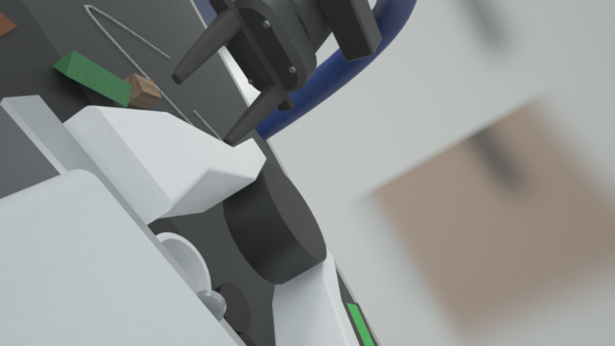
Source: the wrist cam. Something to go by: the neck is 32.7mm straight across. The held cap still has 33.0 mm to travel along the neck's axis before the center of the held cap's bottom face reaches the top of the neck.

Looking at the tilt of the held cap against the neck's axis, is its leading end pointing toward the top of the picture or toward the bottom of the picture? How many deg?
down, 1°
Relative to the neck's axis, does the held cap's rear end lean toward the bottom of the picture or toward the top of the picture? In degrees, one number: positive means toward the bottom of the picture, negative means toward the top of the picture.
-1
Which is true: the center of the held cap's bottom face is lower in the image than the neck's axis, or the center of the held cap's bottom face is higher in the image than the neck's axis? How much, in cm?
lower, 0.19 cm
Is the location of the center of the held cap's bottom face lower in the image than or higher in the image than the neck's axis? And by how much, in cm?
lower, 0.19 cm
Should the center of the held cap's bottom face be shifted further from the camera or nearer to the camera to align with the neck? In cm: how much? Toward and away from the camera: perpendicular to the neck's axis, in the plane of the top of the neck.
further, 0.10 cm
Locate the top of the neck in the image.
(182, 271)
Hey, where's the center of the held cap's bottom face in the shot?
(257, 234)
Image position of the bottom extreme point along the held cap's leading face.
(285, 281)
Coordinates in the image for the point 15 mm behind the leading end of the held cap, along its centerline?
(293, 212)
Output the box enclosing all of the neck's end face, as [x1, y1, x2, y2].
[149, 233, 211, 313]
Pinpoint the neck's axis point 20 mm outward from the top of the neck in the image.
(226, 245)
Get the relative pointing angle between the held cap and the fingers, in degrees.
90°
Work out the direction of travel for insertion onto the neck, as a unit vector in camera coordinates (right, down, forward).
[-0.85, 0.51, 0.16]
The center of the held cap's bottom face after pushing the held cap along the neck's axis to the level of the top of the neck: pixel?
(183, 276)
